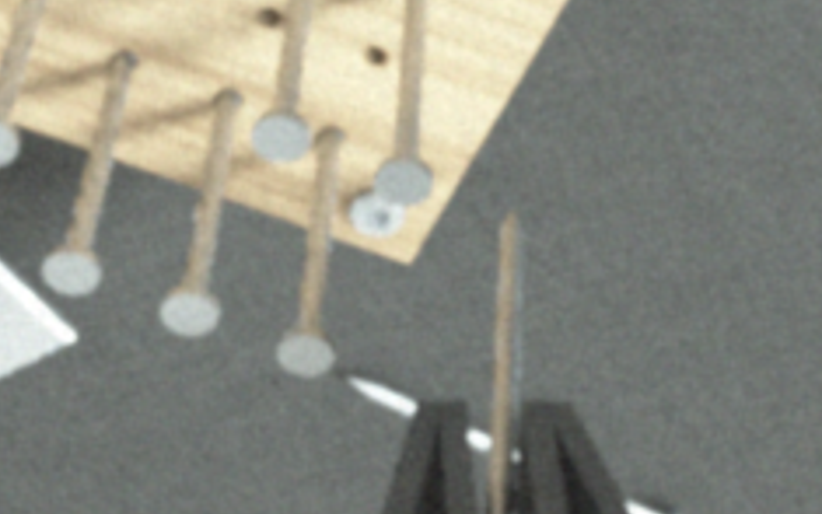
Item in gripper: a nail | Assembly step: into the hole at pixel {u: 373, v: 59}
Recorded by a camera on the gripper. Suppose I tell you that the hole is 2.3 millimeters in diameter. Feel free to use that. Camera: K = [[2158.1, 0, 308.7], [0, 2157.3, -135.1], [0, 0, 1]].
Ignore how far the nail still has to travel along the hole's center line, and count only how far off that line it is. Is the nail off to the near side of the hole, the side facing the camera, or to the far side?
far

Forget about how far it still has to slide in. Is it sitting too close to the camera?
No

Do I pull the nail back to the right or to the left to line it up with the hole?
left

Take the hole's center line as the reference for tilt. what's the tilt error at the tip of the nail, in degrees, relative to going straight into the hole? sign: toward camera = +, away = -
-5°

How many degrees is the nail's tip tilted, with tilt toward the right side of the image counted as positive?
2°
